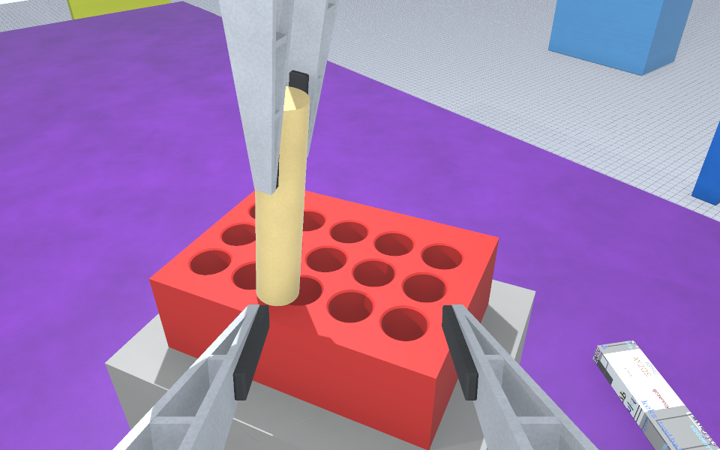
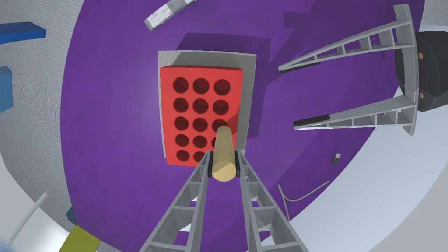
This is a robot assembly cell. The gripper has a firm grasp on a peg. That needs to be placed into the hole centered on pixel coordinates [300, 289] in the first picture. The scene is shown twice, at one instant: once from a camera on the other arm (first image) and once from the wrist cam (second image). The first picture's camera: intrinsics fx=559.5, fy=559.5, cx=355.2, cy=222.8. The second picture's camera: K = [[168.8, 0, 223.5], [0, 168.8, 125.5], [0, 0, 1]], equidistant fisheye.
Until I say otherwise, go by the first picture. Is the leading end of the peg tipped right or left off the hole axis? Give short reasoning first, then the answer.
Leading end at [277, 290]
50 mm back along its center line: [280, 190]
If it were straight, that would be at [265, 185]
The difference has a component of 14.5 px right
At about 2.81 px/mm, that's 14.5 / 2.81 = 5.2 mm
Its back end leans asin(5.2 / 50) = 6° that way, so its leading end points left
Final answer: Left
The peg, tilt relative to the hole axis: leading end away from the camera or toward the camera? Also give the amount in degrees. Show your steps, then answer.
If it were straight, the peg would be seen about 49° from end-on
It's seen about 45° from end-on
Its back end leans 49 - 45 = 4° toward the camera, so its leading end points away from the camera
Final answer: 4 degrees away
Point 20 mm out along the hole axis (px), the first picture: [296, 251]
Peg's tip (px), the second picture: [223, 132]
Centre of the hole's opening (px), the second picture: [219, 126]
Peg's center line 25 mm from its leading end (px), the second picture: [223, 140]
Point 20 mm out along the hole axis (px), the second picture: [219, 134]
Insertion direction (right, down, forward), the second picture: [0.02, -0.40, 0.91]
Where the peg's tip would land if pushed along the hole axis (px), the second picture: [224, 132]
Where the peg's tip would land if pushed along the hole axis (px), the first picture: [278, 292]
